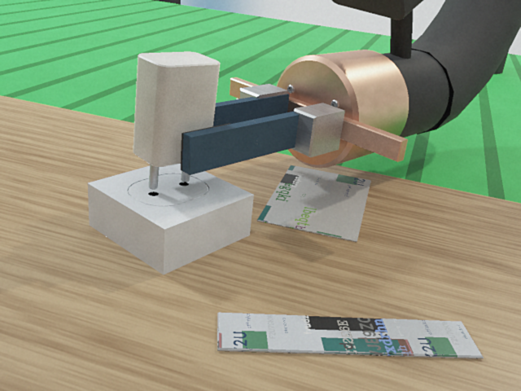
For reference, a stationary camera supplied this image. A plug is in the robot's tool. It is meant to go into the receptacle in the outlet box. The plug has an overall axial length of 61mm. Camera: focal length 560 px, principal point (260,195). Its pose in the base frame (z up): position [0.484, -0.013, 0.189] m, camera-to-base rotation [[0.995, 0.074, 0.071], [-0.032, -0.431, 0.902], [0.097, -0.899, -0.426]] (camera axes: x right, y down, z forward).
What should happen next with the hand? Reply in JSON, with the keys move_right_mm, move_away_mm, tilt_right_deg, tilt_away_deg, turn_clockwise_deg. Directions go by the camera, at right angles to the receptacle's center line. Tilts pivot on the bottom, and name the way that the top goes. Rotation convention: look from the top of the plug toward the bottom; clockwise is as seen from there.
{"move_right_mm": -0.1, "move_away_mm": -1.3, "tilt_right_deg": -3, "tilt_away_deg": 0, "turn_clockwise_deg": -5}
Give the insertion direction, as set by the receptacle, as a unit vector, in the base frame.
[0.00, 0.00, -1.00]
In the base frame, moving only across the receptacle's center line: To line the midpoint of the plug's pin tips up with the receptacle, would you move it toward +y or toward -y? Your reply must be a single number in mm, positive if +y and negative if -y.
-1.3
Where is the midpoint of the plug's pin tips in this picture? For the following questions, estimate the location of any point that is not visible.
(169,184)
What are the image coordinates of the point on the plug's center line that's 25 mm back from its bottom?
(173,136)
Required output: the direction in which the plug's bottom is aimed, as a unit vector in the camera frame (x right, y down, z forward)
[-0.14, 0.90, 0.42]
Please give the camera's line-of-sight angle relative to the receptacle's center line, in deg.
65
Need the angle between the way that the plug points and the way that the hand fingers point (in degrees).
88
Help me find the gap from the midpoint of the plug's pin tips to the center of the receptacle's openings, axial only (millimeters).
1.9
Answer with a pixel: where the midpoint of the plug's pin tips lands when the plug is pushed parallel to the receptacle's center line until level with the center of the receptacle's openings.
(169,187)
